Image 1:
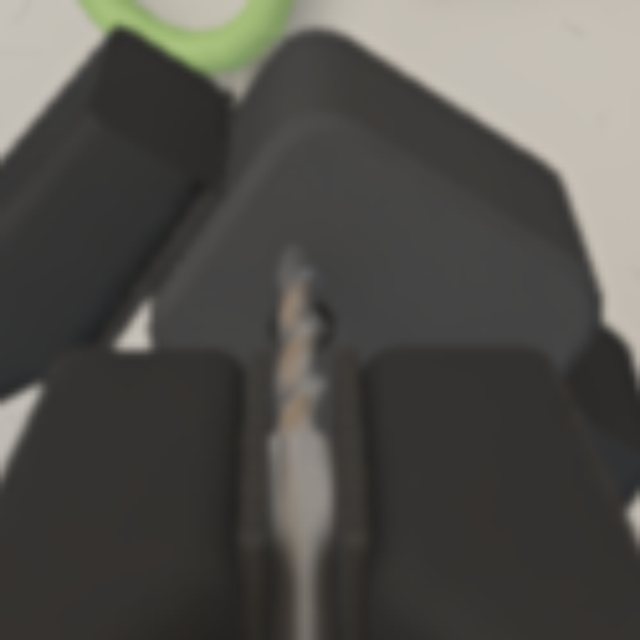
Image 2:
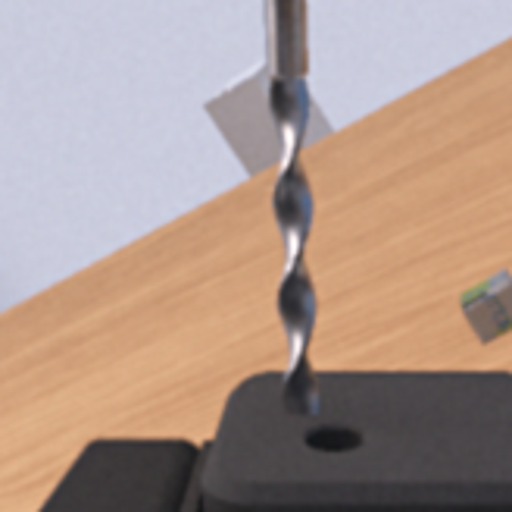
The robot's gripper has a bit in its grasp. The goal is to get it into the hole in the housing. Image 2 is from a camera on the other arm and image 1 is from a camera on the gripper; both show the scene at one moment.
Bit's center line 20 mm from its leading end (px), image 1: (303, 400)
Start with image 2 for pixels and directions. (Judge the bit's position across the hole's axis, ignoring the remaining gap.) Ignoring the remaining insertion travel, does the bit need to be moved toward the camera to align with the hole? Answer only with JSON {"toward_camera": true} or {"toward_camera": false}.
{"toward_camera": true}
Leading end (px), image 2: (300, 411)
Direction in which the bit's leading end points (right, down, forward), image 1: [0.00, -0.27, 0.96]
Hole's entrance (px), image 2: (334, 437)
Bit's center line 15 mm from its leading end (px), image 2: (293, 225)
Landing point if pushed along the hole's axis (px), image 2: (300, 413)
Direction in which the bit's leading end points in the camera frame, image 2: [0.02, 0.97, 0.25]
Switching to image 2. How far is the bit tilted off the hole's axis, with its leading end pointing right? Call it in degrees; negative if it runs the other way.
1
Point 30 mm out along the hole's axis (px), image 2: (329, 33)
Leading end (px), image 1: (302, 262)
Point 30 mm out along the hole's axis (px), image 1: (305, 585)
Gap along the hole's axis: 0 mm
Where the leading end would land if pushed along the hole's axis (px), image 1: (302, 261)
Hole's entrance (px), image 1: (303, 329)
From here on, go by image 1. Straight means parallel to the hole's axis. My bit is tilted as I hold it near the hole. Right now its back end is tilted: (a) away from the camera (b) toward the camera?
b
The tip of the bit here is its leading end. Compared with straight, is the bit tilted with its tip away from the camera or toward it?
It's tilted with its tip away from the camera.
